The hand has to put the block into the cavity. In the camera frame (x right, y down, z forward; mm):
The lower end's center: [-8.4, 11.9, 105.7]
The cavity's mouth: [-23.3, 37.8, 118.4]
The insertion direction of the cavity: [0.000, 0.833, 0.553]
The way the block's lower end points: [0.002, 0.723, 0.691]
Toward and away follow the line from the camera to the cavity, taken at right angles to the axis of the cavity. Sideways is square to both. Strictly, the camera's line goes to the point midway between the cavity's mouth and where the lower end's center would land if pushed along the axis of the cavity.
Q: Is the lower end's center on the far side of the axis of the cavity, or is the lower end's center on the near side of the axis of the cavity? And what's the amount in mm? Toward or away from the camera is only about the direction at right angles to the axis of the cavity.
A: 0.8 mm to the far side
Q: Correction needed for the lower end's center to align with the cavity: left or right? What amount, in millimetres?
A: 15.4 mm left
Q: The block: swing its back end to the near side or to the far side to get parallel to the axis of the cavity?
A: far side
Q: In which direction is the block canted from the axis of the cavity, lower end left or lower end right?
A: right
